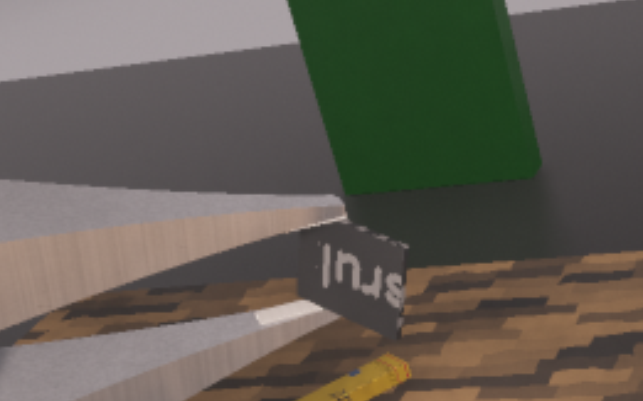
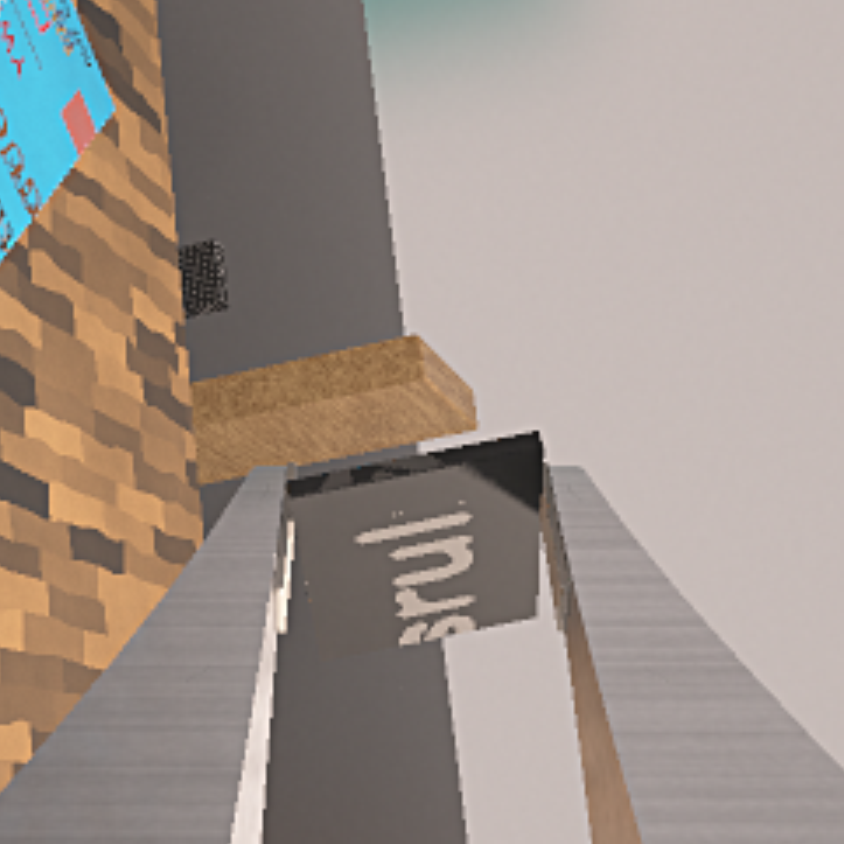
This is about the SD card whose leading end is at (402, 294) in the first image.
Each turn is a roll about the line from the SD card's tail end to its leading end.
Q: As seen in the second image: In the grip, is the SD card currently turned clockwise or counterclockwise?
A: Counterclockwise

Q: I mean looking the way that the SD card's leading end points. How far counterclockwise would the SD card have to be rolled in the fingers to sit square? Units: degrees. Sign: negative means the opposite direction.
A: -11
